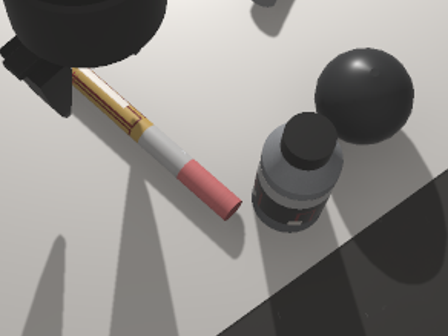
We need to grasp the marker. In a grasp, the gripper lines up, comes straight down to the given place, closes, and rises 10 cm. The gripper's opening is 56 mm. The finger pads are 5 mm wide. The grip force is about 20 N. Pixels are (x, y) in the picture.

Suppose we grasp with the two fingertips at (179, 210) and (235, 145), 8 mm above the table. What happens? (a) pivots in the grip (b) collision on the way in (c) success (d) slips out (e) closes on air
c
